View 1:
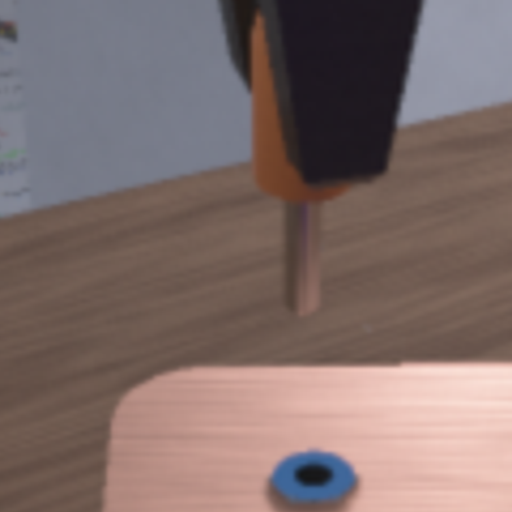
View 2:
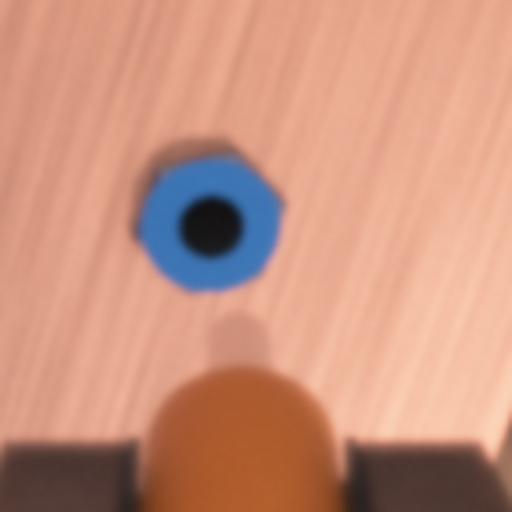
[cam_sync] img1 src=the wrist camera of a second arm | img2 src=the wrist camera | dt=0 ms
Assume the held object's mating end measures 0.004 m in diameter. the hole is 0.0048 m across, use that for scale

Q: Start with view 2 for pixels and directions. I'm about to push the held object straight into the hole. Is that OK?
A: Not yet. Tilt the held object's back end 4.0 degrees right, pivoting on its leading end. Move the held object 1.1 mm away from the camera. Then push it straight in.
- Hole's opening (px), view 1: [313, 475]
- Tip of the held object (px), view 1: [302, 307]
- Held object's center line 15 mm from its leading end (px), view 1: [303, 198]
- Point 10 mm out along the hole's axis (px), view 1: [312, 409]
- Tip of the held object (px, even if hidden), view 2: [238, 338]
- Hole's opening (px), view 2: [211, 226]
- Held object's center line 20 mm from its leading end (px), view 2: [241, 470]
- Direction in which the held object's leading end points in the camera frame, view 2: [0.00, -0.35, 0.94]
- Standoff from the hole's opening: 24.8 mm
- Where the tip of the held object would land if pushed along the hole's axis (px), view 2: [210, 212]
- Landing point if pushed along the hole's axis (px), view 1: [305, 477]
